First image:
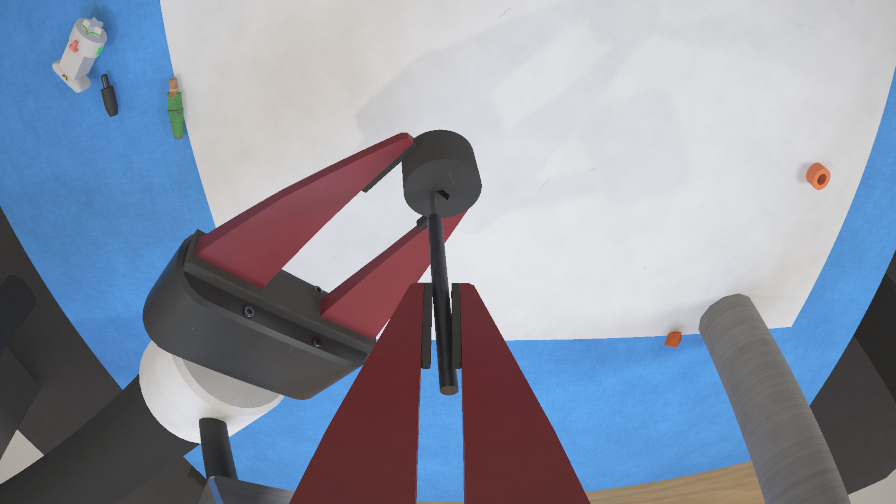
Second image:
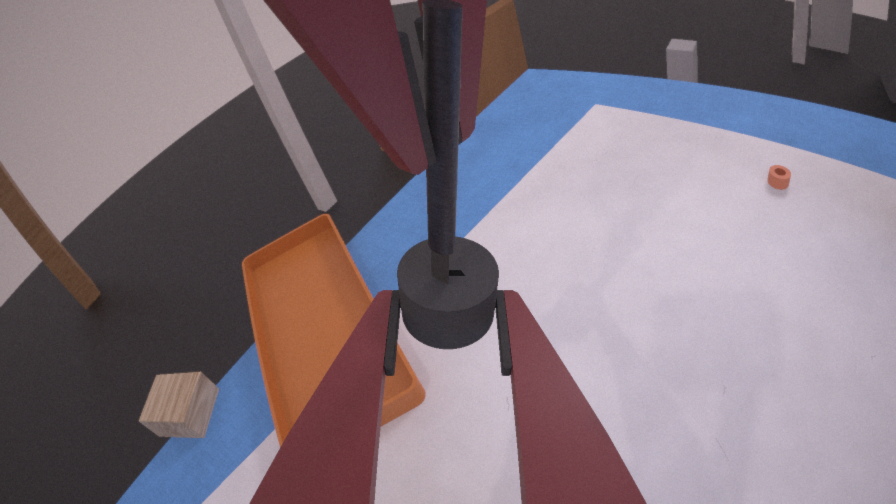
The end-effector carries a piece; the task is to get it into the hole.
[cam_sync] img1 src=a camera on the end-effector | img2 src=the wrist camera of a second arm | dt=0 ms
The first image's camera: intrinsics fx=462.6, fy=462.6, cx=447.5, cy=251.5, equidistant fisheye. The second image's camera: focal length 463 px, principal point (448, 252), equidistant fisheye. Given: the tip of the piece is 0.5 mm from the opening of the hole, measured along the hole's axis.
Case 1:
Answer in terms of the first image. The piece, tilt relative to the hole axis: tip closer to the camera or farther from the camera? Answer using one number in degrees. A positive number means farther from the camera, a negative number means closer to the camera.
-2.4

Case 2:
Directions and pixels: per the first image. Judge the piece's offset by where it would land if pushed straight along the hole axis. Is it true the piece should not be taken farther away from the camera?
No

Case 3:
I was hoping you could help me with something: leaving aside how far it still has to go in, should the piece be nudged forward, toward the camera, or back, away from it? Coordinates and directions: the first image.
back

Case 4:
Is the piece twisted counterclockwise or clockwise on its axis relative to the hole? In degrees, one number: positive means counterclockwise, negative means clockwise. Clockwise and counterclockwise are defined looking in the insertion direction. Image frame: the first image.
-33.2

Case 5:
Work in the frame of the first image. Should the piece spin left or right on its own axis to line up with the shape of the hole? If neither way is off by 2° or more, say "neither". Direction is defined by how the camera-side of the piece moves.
Left
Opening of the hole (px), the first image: (443, 194)
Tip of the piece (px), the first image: (432, 194)
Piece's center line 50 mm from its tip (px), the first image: (444, 335)
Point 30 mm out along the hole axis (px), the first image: (455, 266)
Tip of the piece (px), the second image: (441, 278)
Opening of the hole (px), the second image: (453, 273)
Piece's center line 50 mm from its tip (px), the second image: (441, 89)
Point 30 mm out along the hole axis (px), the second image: (454, 171)
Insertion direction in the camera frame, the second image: [0.00, 0.71, 0.71]
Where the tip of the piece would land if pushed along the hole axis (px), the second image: (441, 279)
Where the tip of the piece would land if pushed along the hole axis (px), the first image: (432, 193)

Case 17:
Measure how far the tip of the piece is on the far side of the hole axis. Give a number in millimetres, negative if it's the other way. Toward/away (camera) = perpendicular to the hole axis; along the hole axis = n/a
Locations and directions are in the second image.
-2.2

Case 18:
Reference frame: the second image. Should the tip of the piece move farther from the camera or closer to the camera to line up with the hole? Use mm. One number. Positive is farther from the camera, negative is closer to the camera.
2.2

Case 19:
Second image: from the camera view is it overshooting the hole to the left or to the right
to the left

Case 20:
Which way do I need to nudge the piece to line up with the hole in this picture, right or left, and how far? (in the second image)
Right, 2.9 mm
